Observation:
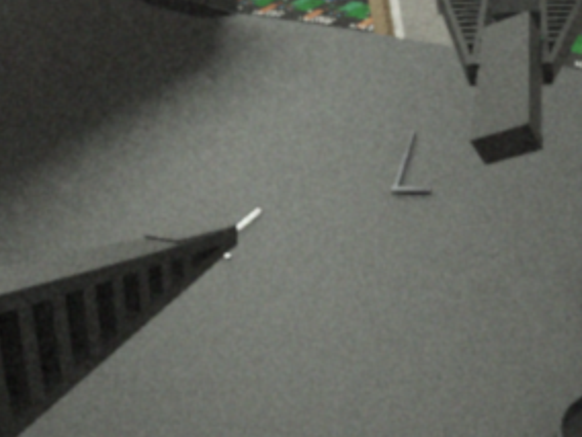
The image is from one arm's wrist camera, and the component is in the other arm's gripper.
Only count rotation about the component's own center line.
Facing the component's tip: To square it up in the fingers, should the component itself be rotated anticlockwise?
No
